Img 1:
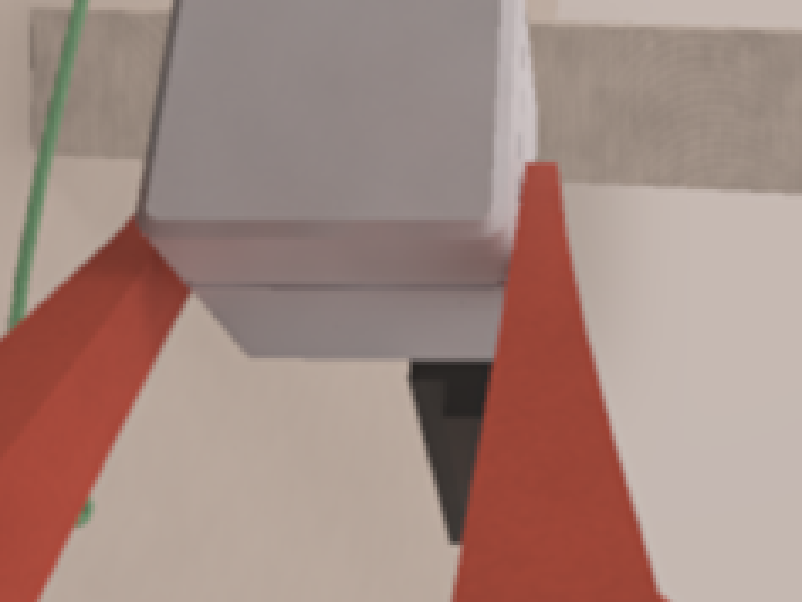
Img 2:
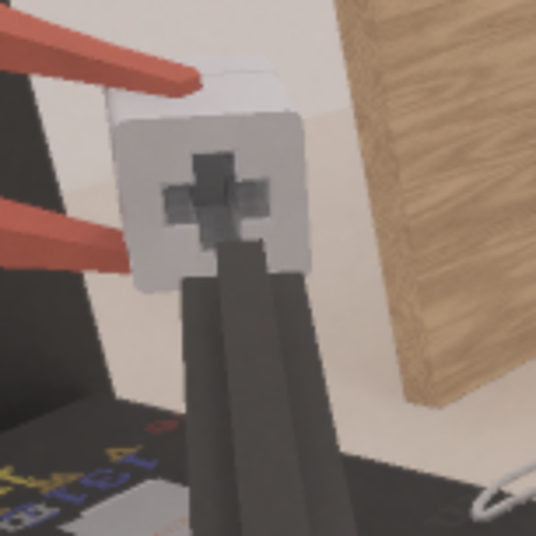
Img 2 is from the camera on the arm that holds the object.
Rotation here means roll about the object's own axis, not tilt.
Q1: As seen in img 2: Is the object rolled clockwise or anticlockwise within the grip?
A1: Clockwise

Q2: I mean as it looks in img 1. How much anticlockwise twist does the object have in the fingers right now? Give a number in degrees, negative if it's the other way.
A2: 2
